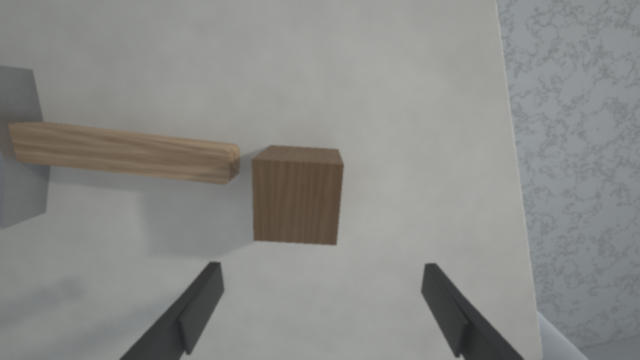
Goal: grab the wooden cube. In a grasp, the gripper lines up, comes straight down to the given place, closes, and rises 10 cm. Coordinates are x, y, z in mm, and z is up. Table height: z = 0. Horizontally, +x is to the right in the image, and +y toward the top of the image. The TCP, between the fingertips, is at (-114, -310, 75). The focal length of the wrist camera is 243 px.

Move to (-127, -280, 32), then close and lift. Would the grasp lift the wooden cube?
Yes

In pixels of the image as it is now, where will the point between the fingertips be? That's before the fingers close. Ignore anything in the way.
(302, 197)

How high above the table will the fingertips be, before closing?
32 mm

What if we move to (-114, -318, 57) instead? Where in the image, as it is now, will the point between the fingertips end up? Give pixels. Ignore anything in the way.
(322, 268)

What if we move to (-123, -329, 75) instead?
(306, 305)

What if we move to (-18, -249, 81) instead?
(540, 172)

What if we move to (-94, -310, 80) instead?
(360, 284)

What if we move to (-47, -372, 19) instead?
(402, 295)

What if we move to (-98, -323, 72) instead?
(349, 294)

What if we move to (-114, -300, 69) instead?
(322, 254)
